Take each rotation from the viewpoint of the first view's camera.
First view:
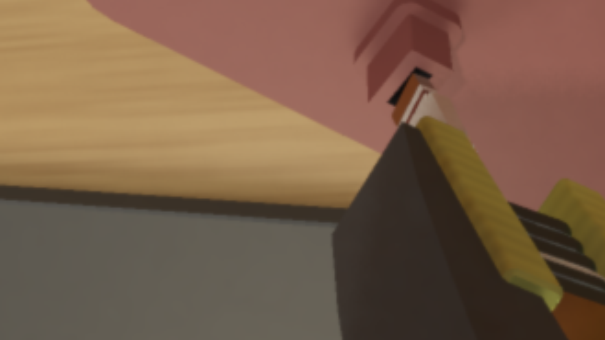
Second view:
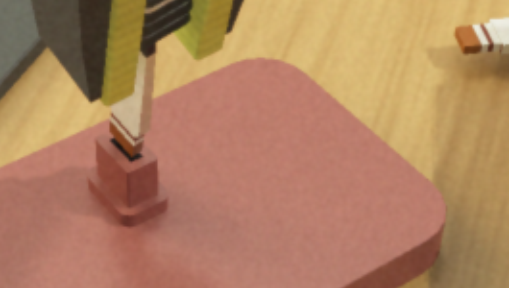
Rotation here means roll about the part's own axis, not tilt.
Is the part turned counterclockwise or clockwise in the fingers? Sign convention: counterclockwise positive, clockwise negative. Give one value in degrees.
+4

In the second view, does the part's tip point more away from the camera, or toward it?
Away
